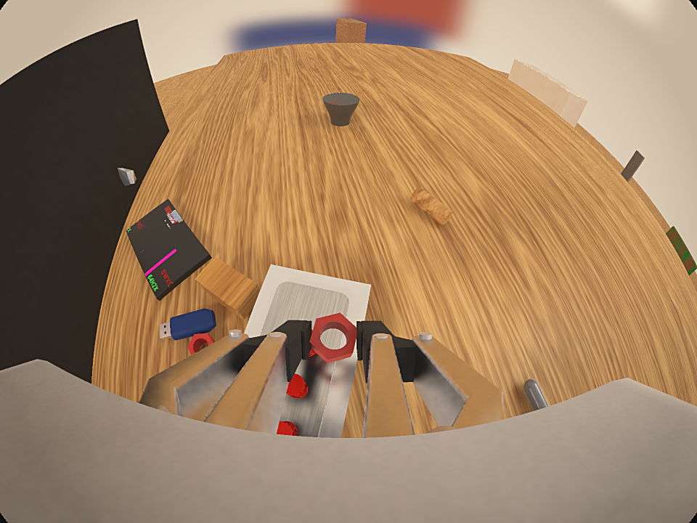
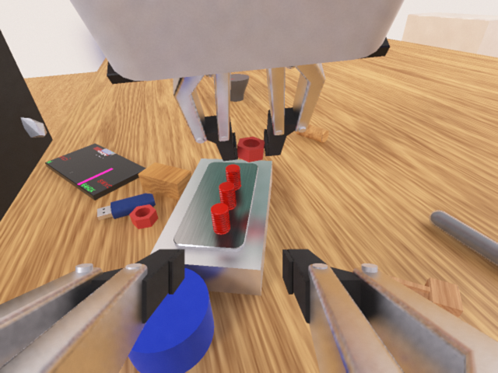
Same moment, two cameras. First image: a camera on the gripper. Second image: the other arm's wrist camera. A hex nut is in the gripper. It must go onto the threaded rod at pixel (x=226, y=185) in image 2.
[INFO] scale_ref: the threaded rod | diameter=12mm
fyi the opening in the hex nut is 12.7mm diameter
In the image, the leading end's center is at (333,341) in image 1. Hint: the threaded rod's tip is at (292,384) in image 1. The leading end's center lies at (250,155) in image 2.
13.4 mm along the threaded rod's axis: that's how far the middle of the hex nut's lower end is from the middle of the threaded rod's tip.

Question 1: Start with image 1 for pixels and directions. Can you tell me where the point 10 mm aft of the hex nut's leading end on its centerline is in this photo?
(334,335)
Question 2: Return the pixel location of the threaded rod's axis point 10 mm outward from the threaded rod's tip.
(289,381)
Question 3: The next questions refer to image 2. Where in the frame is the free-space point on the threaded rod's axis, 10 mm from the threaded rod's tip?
(225,174)
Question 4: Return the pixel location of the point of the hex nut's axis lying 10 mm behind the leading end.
(251,143)
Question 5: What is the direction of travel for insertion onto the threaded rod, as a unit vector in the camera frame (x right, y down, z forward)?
[0.03, 0.82, 0.57]
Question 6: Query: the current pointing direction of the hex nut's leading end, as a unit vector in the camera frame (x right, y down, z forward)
[-0.03, 0.80, 0.60]
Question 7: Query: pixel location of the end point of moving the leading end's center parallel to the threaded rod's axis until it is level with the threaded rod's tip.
(251,170)
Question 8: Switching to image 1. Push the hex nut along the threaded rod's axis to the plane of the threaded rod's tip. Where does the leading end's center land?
(333,348)
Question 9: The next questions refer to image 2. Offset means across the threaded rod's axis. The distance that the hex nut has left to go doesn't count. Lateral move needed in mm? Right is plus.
-19.3 mm
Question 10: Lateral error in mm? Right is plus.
19.3 mm
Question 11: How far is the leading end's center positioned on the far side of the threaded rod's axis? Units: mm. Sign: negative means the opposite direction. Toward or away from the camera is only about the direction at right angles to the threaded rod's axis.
20.1
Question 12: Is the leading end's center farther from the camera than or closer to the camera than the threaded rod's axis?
farther
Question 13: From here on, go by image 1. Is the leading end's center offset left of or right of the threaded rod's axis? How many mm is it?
19.6 mm right
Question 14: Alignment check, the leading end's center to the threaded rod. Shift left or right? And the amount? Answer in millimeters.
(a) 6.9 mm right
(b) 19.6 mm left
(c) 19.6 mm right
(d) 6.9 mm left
b
